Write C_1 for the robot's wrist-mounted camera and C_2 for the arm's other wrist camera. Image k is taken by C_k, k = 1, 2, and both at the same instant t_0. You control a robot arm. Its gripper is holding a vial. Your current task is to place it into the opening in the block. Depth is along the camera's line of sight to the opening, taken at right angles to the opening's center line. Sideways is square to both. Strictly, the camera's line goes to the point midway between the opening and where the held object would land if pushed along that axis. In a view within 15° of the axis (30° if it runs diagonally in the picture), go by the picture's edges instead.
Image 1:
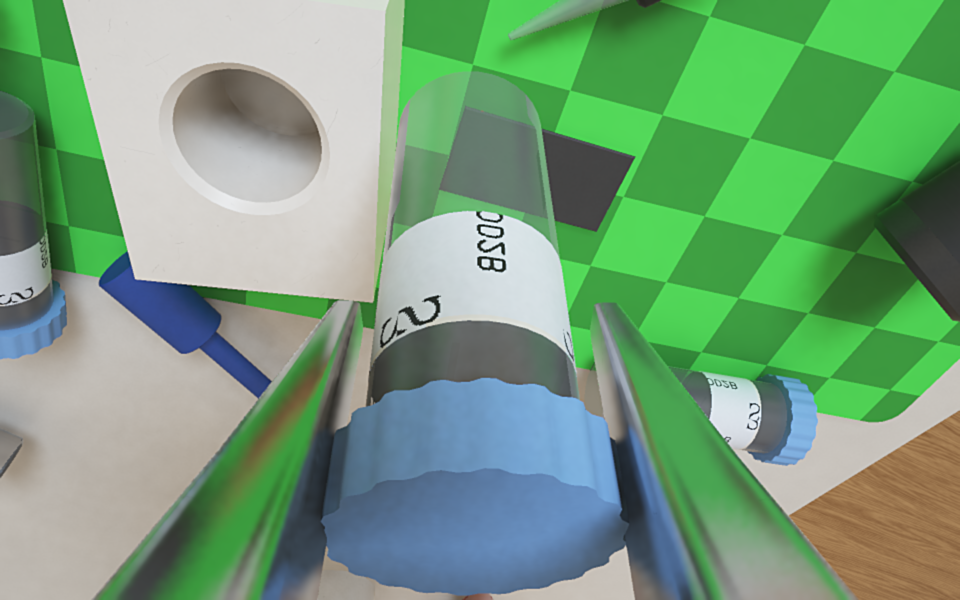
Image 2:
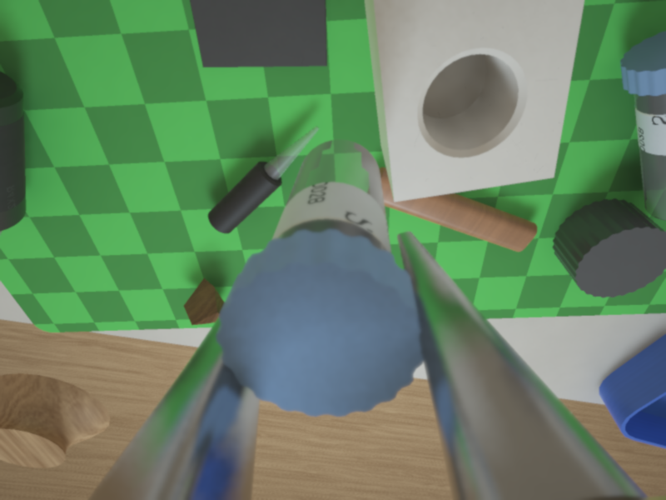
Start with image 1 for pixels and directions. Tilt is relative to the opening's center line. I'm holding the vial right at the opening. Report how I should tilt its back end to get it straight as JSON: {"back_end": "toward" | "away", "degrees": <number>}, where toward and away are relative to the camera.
{"back_end": "toward", "degrees": 6}
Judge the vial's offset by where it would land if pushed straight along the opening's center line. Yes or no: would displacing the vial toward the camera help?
No
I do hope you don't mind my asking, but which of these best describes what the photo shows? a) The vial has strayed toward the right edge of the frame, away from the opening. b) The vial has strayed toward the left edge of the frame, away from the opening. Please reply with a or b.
a
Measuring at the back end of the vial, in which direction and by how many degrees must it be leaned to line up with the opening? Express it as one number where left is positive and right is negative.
+3°
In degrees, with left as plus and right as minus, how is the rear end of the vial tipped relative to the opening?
-3°
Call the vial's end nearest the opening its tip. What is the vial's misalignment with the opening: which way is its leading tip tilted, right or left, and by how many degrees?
Left, 3 degrees
